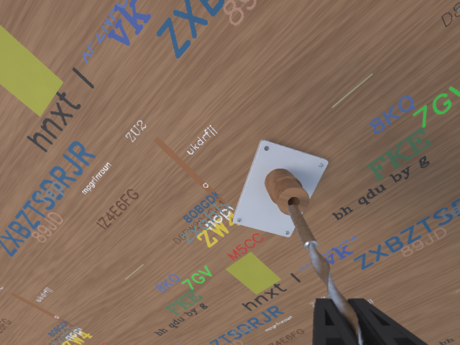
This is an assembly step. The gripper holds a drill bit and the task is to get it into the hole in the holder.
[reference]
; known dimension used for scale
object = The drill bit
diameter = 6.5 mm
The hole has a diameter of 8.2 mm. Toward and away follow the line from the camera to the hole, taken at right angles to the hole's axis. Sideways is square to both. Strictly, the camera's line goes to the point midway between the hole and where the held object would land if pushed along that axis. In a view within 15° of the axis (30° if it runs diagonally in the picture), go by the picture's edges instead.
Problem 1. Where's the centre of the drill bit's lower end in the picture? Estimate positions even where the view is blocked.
(292, 208)
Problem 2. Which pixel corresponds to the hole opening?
(293, 202)
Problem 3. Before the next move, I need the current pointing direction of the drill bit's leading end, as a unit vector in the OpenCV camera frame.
[0.02, -0.45, 0.89]
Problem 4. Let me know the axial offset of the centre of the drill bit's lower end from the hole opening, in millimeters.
9.4 mm
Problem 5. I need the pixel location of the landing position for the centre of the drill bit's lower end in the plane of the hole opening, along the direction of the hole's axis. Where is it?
(287, 200)
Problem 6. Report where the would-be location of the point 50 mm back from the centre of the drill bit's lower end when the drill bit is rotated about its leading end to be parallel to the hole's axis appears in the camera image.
(345, 287)
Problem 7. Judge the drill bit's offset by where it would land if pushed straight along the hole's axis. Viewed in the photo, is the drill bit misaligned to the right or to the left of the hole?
Left
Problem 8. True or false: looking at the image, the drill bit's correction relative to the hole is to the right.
True
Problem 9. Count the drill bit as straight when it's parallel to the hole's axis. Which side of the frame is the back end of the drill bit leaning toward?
Left
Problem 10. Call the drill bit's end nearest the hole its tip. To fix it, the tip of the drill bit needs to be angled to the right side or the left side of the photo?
It needs to be angled to the left side.
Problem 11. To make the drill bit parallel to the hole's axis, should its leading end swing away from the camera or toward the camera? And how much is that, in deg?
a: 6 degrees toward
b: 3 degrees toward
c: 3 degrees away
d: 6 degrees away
d
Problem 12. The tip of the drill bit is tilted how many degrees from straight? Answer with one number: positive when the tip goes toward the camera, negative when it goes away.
+6°
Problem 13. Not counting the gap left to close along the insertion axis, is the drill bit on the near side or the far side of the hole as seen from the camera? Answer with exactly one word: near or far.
near
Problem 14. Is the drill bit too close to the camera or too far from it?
Too close
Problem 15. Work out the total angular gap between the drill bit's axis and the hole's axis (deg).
8 degrees
